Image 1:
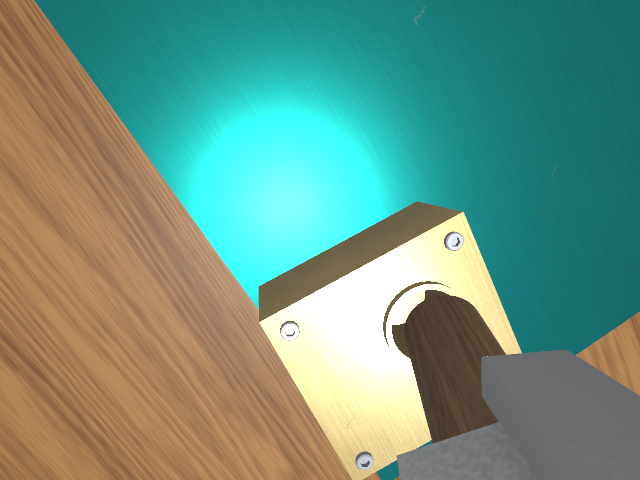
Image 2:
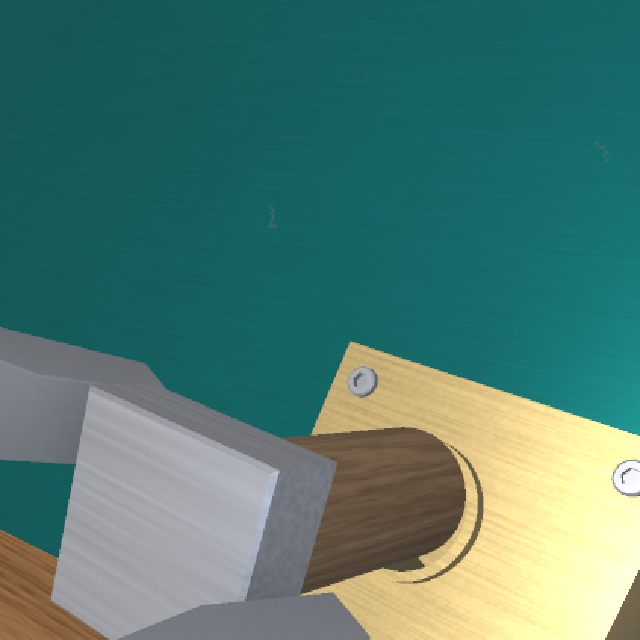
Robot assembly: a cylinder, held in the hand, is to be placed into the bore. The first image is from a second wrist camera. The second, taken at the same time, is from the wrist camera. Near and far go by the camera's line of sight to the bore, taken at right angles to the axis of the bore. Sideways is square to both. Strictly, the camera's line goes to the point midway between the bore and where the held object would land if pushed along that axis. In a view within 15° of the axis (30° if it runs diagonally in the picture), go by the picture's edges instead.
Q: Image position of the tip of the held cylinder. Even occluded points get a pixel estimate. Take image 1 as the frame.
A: [442, 329]
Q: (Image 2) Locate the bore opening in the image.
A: [404, 507]
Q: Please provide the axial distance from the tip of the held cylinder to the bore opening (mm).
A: 3.6
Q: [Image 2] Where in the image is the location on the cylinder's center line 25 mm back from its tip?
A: [307, 511]
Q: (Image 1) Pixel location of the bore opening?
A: [428, 326]
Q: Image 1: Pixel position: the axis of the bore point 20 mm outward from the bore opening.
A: [468, 363]
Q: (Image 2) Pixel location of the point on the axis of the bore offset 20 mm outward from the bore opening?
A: [340, 487]
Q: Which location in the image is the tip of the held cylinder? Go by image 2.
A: [404, 492]
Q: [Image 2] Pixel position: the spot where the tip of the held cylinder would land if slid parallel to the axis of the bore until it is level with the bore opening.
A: [414, 496]
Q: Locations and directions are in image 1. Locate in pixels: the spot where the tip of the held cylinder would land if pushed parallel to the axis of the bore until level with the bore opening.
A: [436, 324]
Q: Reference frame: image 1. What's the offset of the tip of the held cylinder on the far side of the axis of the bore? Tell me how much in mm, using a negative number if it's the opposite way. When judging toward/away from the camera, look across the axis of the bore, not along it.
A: 1.4
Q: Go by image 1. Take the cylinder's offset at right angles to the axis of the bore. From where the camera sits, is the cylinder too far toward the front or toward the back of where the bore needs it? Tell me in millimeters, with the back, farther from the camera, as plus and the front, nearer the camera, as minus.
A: +1.4 mm
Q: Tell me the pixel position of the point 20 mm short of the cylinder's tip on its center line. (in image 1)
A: [466, 382]
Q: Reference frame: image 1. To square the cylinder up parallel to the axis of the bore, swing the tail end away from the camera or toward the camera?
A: Away
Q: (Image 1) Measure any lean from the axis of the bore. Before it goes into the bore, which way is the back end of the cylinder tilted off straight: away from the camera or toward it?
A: The back end is tilted 3° toward the camera.
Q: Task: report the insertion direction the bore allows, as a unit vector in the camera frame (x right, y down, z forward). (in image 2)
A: [0.60, 0.12, 0.79]
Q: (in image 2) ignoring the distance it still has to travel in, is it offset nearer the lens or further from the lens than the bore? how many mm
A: nearer the lens, 0.9 mm
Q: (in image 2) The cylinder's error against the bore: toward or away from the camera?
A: Toward
